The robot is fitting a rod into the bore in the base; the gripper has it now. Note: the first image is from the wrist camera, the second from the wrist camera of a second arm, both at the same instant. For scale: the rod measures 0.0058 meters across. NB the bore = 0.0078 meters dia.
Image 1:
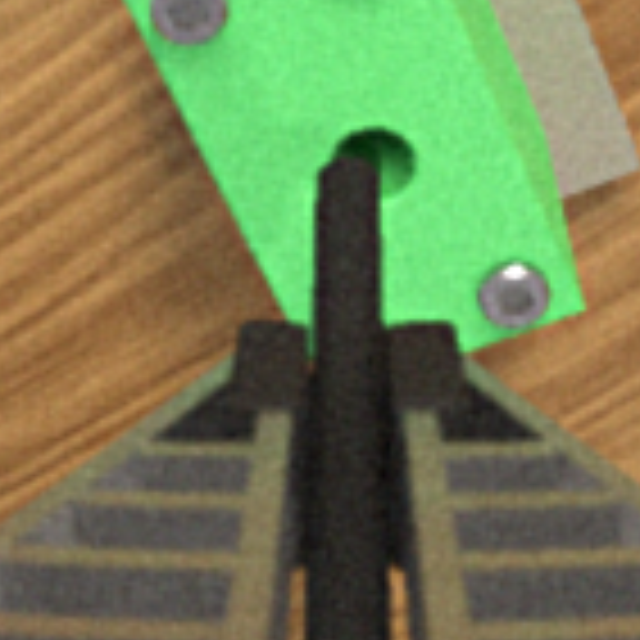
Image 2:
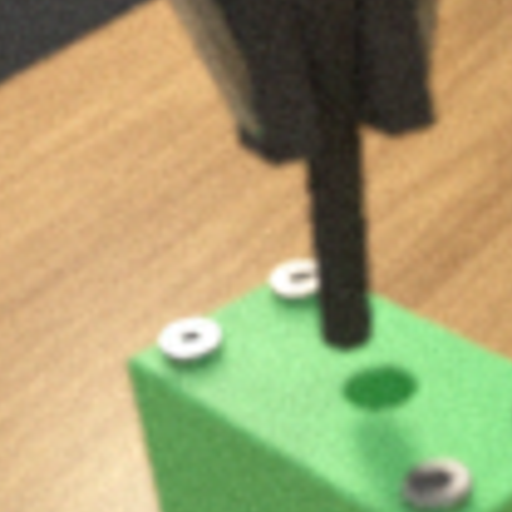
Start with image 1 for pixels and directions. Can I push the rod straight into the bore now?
No. Swing the rod's back end 9 deg nearer to the camera, pivoting on its tip. Shift the rod 2 mm to the right and 2 mm further from the camera. Then slide it straight in.
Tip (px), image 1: (347, 182)
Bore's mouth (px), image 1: (373, 167)
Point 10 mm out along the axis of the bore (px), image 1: (374, 222)
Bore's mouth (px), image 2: (380, 387)
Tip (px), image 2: (346, 333)
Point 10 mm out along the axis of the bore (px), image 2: (370, 306)
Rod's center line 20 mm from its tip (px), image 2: (335, 176)
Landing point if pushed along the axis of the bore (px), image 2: (353, 384)
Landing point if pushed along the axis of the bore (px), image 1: (348, 149)
